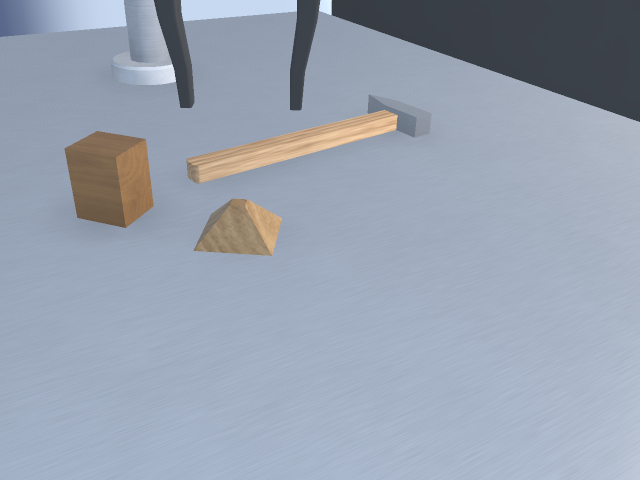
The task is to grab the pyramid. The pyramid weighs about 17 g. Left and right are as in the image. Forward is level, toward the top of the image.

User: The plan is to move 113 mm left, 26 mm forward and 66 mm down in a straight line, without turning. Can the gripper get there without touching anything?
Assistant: No
